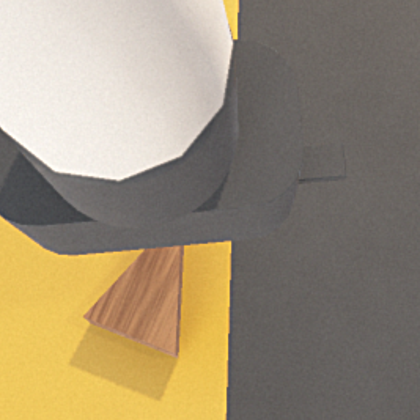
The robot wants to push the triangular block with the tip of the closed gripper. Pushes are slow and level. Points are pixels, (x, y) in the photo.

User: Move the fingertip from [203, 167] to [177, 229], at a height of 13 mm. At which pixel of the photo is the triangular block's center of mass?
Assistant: [149, 296]

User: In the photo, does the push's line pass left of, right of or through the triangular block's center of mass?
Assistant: Through it

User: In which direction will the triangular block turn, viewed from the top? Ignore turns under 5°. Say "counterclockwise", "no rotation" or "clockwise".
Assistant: no rotation
